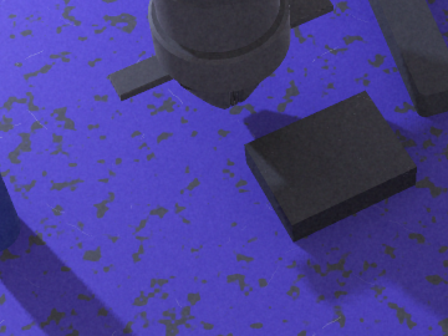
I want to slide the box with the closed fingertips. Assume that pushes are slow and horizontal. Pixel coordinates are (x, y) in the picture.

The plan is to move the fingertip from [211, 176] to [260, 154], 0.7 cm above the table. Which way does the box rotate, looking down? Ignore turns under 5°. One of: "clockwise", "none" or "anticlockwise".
clockwise
